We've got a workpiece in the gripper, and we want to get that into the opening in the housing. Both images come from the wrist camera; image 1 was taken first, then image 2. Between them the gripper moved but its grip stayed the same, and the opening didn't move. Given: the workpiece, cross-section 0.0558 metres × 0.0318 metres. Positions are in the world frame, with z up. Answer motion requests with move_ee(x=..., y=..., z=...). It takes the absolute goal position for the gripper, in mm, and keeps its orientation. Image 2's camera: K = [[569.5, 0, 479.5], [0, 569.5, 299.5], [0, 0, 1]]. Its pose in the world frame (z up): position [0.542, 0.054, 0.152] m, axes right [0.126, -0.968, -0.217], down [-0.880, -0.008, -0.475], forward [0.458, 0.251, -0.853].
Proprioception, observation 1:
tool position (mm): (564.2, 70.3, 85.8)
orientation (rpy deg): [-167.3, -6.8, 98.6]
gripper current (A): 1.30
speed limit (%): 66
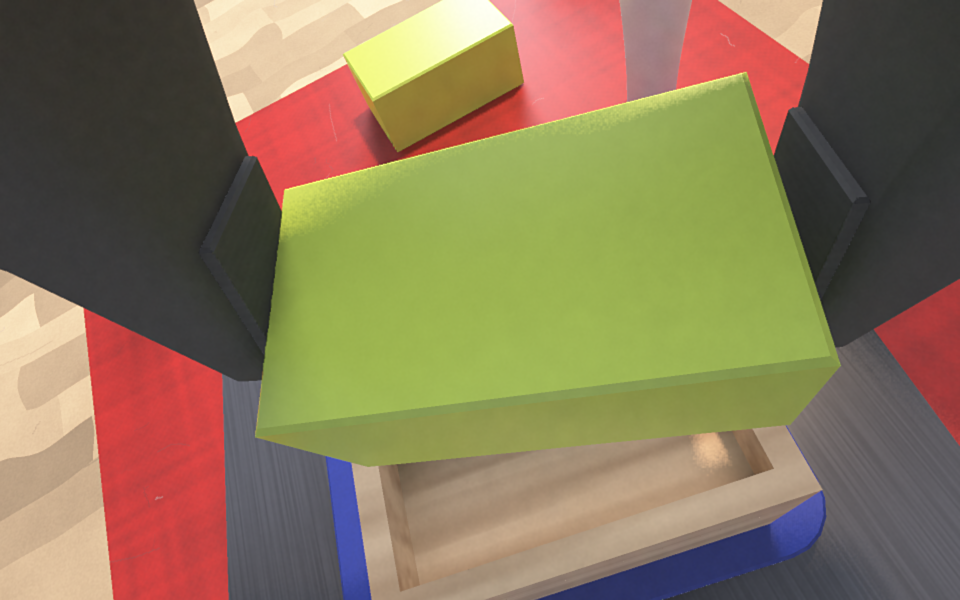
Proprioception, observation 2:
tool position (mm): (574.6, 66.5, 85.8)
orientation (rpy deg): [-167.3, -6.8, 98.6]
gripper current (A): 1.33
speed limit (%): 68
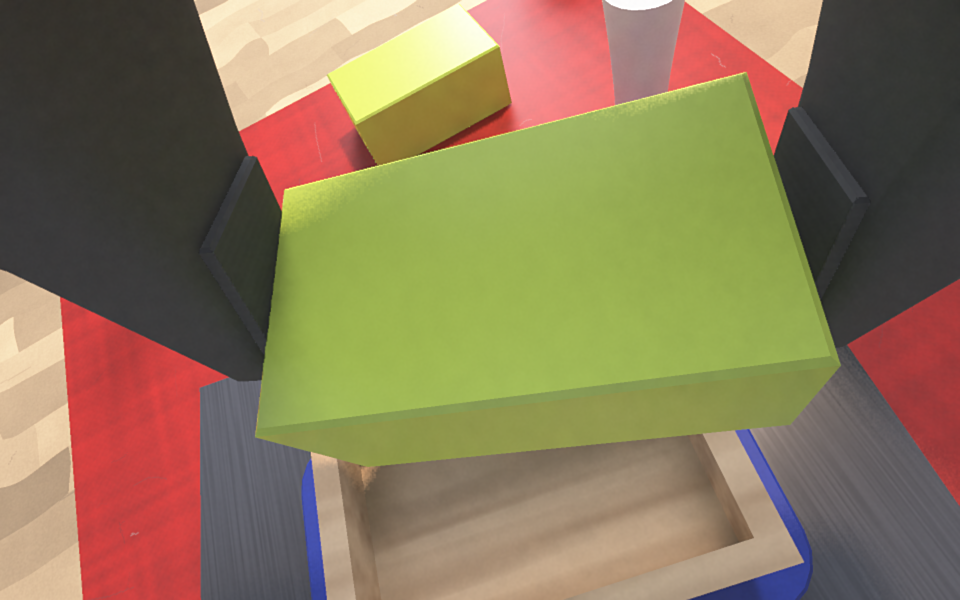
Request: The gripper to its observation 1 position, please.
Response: move_ee(x=564.2, y=70.3, z=85.8)

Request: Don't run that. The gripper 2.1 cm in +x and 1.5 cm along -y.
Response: move_ee(x=595.6, y=51.5, z=85.8)
